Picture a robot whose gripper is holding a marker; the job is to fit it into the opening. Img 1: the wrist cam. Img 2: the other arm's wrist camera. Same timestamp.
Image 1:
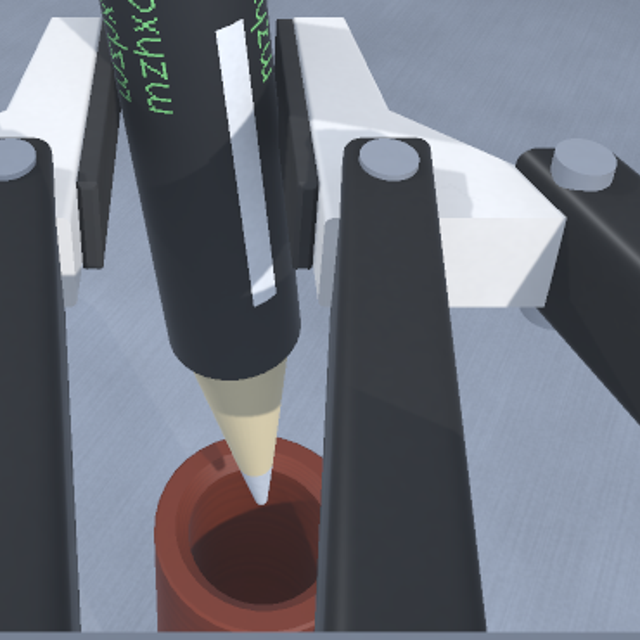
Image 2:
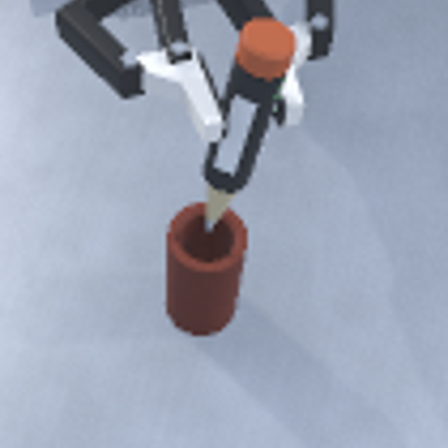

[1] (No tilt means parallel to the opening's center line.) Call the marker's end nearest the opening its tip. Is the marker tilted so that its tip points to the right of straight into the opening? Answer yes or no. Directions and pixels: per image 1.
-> yes

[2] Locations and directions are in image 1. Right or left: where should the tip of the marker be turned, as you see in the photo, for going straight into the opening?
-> left

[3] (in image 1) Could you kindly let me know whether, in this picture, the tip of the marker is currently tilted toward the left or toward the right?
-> The tip is tilted toward the right.
